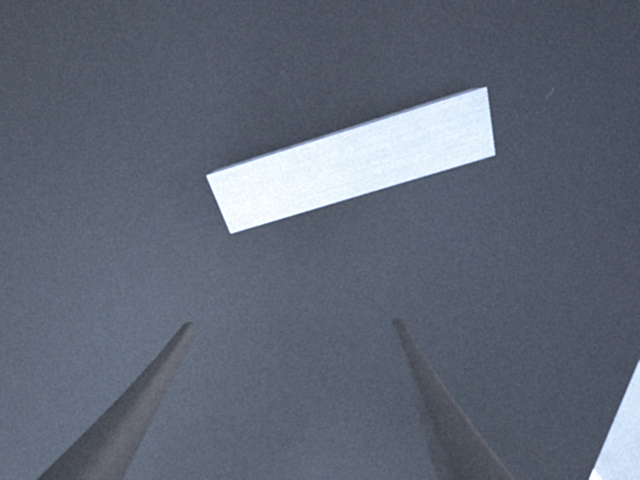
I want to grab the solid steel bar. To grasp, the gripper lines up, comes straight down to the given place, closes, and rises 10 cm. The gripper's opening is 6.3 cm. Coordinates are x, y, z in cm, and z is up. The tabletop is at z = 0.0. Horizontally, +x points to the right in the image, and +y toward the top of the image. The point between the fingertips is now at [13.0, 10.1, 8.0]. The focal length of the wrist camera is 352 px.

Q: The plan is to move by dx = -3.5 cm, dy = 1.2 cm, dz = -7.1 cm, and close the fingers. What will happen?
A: It slips out as the fingers close.

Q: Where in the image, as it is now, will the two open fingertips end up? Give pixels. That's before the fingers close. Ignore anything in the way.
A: [169, 223] and [295, 220]
